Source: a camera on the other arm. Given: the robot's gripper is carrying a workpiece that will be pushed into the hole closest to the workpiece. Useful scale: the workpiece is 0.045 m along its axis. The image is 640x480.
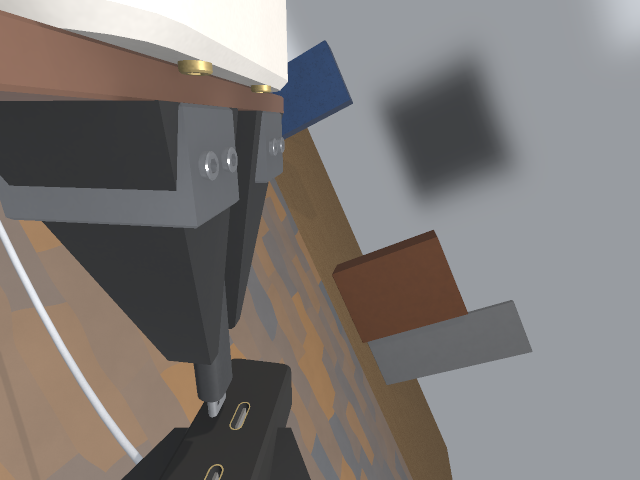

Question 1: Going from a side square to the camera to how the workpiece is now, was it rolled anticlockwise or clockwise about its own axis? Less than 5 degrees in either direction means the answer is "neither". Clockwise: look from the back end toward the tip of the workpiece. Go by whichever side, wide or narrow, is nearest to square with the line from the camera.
Clockwise
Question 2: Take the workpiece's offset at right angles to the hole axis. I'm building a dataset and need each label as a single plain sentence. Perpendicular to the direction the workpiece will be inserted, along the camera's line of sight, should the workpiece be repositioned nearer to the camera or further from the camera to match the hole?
It should be repositioned nearer to the camera.
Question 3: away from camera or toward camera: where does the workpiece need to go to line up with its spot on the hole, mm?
toward camera, 2.8 mm
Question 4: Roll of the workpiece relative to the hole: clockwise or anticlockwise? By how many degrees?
1.5 degrees anticlockwise
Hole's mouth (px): [240, 415]
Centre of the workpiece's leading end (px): [217, 405]
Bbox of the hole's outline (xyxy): [230, 402, 249, 428]
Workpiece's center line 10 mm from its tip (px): [214, 378]
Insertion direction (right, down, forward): [0.00, 0.94, 0.35]
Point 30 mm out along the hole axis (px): [231, 329]
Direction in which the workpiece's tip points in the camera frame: [-0.02, 0.94, 0.33]
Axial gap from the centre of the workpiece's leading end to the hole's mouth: 2.9 mm
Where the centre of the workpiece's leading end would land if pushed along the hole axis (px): [218, 413]
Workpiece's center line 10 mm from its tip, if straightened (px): [214, 379]
